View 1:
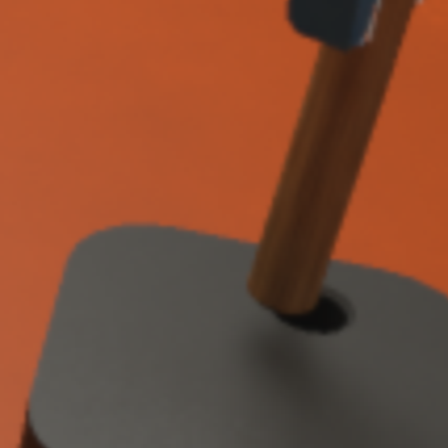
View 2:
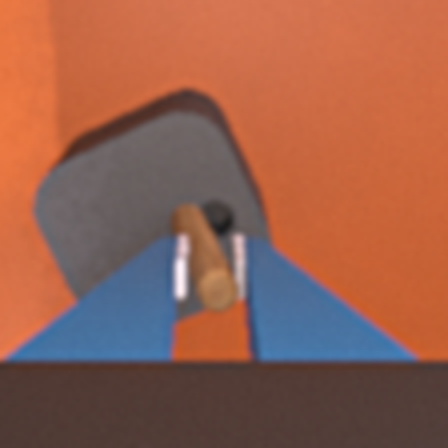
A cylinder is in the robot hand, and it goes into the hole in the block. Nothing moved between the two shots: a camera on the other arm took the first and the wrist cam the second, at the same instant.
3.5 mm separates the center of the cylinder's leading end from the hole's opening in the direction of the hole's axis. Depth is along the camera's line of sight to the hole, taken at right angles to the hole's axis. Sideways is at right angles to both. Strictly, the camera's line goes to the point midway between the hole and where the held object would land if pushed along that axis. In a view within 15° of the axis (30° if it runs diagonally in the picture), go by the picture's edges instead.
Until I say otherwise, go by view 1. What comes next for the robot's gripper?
Swing the cylinder's back end 2° to the left and 7° nearer to the camera, pivoting on its leading end. Shift the cylinder 3.2 mm to the right and 5.4 mm further from the camera. Then guide it straight in.
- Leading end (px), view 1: [279, 300]
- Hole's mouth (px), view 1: [311, 307]
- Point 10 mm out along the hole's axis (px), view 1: [333, 228]
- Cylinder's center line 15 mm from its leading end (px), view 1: [320, 169]
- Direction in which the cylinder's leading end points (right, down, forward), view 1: [-0.12, 0.85, 0.51]
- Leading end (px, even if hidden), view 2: [186, 220]
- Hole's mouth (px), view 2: [215, 221]
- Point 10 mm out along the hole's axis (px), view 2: [215, 233]
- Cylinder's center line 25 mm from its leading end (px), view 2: [200, 251]
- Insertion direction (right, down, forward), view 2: [0.00, -0.15, 0.99]
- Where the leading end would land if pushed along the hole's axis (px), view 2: [186, 216]
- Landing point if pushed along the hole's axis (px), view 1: [271, 327]
